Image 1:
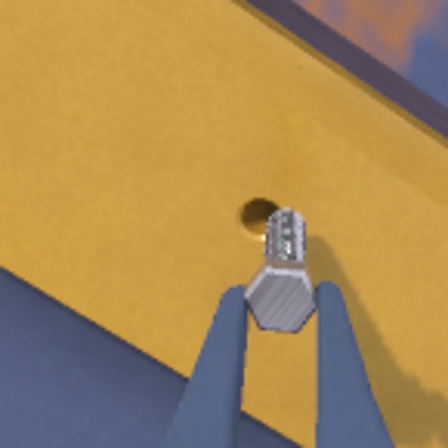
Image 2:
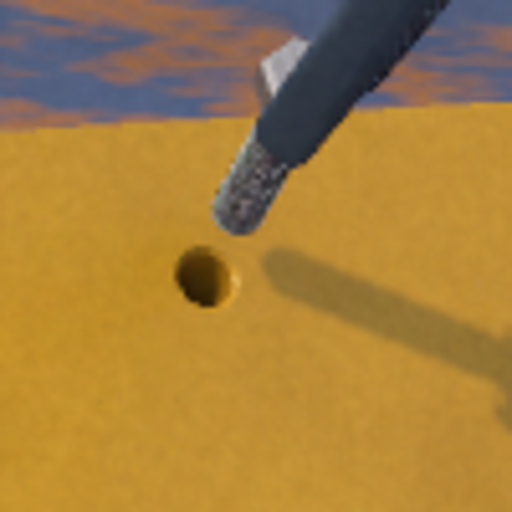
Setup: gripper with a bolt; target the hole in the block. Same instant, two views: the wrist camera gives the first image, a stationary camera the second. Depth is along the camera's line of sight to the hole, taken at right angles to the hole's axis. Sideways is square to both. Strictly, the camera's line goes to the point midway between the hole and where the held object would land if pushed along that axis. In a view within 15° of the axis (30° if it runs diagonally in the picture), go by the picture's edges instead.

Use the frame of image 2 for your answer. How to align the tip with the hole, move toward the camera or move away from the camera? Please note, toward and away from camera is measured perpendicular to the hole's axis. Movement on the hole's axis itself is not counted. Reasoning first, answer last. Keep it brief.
Image 2: tip at x=236, y=214, hole at x=207, y=278
Image 1: tip at x=286, y=226, hole at x=261, y=219
Let g be the gap along the axis, d the offset away from image 2's camera, and s the offset downward in image 2
s ≈ -1.9 mm
In image 2 it looks 4.8 mm out along the axis: 0.5 g + 0.87 d + 0.01 s = 4.8
In image 1 it looks 0.2 mm out along the axis: 0.51 g - 0.15 d + 0.85 s = 0.2
Solving: g = 4.4 mm, d = 3.0 mm
=> toward
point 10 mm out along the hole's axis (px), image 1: x=252, y=271
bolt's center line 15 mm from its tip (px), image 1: x=282, y=286
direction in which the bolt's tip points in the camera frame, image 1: [0.01, -0.48, 0.88]
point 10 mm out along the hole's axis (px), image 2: x=257, y=229
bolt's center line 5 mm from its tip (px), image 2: x=255, y=179
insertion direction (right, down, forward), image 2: [-0.36, 0.28, 0.89]
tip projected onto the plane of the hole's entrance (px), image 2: x=214, y=235
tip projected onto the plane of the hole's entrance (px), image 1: x=289, y=204
